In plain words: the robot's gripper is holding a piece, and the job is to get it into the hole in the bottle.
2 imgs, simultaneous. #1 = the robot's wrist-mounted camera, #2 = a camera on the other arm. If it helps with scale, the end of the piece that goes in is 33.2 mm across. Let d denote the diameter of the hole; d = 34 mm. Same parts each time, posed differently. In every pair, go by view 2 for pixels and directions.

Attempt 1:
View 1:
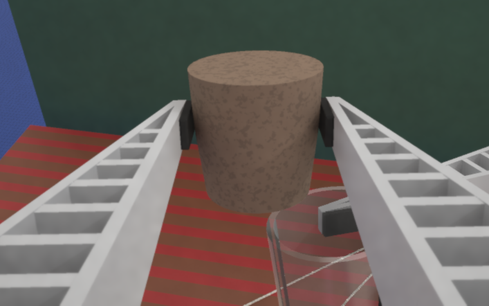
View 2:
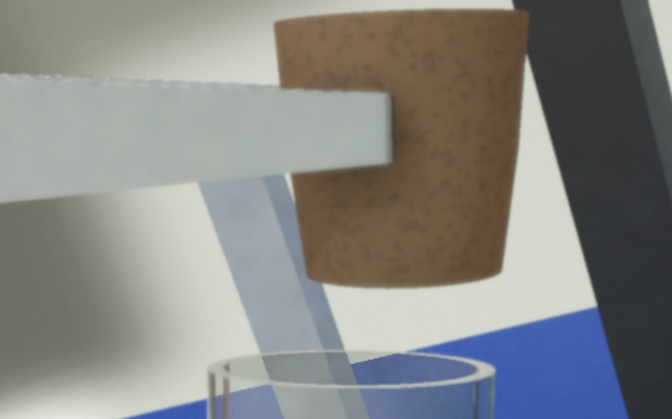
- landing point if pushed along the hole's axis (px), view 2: (402, 351)
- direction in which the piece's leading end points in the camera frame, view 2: [0.03, 0.95, 0.31]

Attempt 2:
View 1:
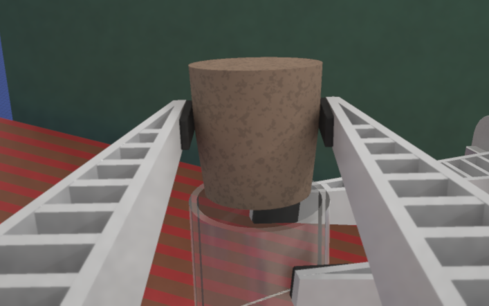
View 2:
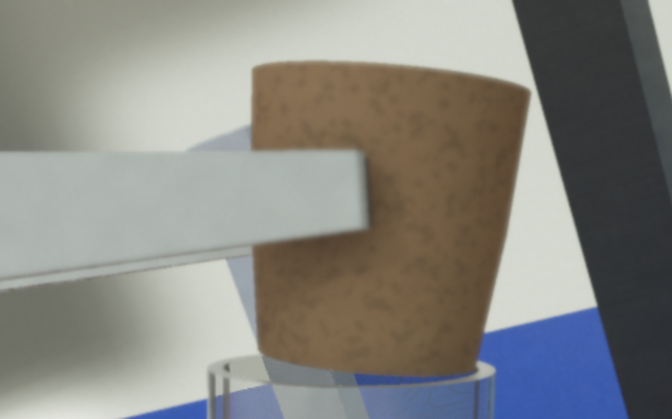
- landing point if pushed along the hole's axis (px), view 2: (366, 366)
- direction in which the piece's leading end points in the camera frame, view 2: [-0.08, 0.97, 0.21]
